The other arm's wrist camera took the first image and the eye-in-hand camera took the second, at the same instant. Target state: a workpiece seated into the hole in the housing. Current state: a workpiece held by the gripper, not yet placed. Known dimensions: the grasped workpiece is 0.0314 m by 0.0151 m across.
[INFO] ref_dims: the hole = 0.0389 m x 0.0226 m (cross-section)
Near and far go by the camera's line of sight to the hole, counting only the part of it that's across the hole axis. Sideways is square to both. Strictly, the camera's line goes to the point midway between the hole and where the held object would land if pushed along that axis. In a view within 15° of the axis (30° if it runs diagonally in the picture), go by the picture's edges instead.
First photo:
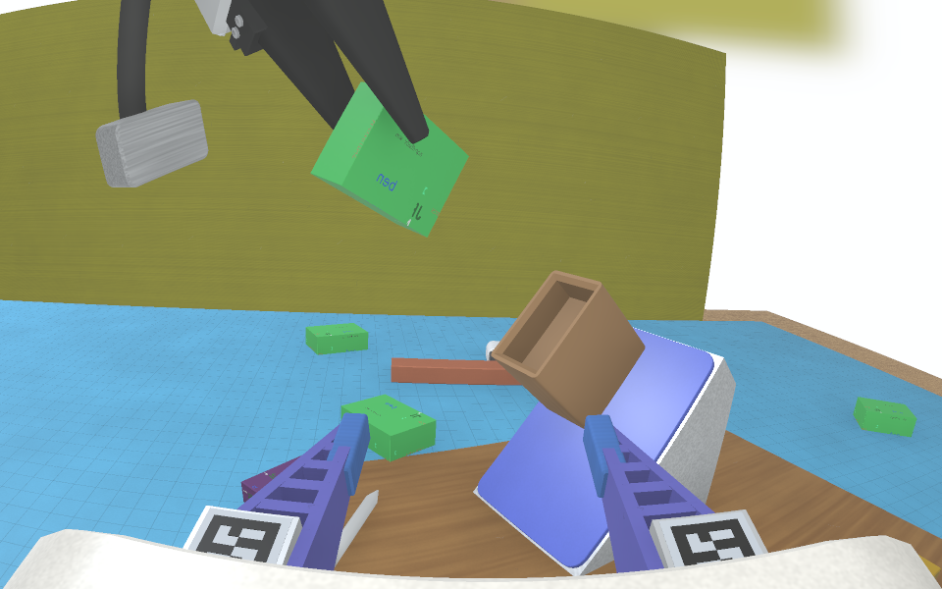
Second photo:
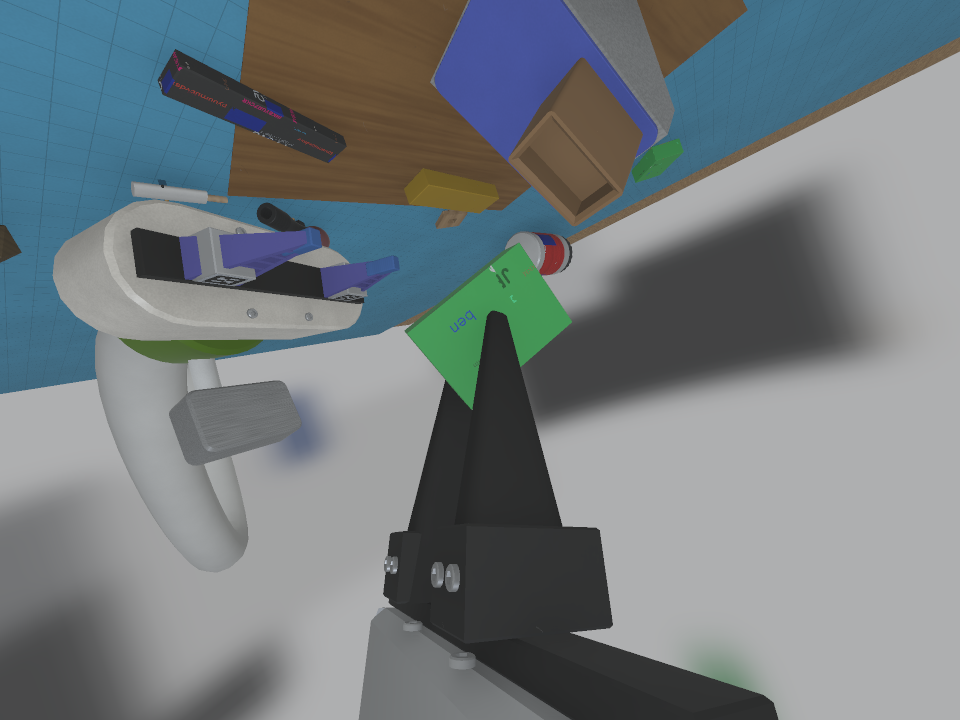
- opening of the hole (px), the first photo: (545, 320)
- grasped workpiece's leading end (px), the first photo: (432, 190)
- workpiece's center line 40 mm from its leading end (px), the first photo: (360, 137)
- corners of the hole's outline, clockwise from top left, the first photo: (554, 277), (592, 287), (535, 368), (499, 351)
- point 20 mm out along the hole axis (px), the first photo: (518, 289)
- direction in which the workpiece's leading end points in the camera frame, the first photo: [0.46, 0.23, 0.85]
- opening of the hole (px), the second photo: (564, 176)
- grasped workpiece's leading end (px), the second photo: (537, 285)
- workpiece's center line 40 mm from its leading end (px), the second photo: (447, 360)
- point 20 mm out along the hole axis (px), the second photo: (550, 204)
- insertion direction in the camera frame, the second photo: [0.39, -0.82, 0.42]
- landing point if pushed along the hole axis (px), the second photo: (587, 168)
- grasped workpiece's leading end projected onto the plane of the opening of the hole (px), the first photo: (535, 306)

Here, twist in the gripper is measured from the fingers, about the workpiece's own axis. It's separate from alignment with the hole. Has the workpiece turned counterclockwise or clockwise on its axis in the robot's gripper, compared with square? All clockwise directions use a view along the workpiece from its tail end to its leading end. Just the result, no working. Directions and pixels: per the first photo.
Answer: clockwise

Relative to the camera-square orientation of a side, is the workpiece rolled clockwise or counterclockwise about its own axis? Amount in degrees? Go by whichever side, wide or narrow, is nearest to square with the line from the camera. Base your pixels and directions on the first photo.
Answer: counterclockwise, 12.9°

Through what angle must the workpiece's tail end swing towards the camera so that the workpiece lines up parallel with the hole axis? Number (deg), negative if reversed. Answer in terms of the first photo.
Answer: -28.2

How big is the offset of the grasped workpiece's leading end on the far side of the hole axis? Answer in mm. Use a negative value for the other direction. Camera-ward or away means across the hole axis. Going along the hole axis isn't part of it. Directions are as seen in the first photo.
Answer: +11.0

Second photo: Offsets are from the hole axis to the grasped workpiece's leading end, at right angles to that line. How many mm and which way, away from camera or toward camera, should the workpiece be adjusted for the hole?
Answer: 7.5 mm away from the camera.
